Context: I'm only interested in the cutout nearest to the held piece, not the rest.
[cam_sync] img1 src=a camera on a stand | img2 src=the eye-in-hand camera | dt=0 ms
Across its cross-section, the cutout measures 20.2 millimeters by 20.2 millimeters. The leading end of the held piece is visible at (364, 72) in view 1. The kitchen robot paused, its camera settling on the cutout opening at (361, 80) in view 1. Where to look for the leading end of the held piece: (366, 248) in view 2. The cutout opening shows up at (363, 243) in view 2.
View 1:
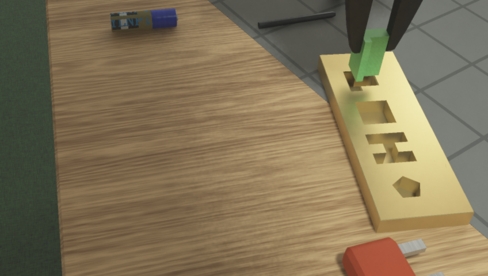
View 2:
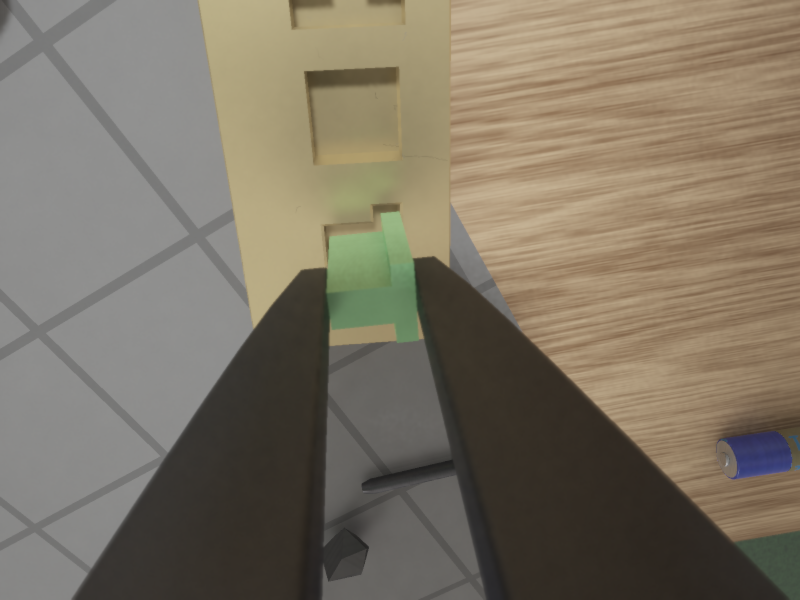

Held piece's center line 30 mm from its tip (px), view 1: (373, 36)
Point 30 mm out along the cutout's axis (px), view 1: (370, 45)
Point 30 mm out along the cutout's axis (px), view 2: (368, 294)
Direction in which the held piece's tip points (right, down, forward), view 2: [-0.09, -0.43, 0.90]
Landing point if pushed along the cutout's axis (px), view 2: (365, 235)
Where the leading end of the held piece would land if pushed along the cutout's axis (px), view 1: (361, 82)
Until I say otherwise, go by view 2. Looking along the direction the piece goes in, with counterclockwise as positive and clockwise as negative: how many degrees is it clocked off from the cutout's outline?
2°
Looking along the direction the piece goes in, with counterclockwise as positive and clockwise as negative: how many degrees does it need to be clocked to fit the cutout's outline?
-2°
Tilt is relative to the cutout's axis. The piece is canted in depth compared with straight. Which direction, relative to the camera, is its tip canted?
Away from the camera
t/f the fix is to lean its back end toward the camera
false
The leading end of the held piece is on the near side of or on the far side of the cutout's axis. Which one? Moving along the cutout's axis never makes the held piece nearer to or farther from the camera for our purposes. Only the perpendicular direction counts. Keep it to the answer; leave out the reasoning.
Near side
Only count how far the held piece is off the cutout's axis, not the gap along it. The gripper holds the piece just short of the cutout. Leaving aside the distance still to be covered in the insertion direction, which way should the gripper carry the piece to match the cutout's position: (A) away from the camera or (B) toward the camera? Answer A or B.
A
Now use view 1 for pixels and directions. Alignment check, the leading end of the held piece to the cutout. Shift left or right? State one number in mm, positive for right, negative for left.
-0.4
